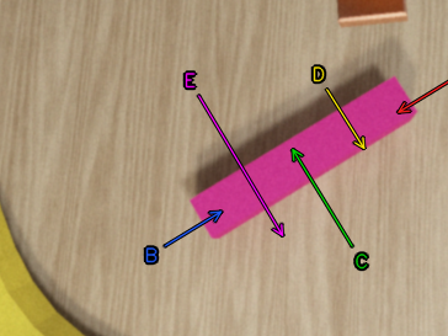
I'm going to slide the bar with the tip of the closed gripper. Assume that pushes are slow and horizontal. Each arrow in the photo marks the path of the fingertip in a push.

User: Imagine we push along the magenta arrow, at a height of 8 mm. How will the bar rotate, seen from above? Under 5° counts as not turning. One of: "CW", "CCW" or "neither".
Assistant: CCW
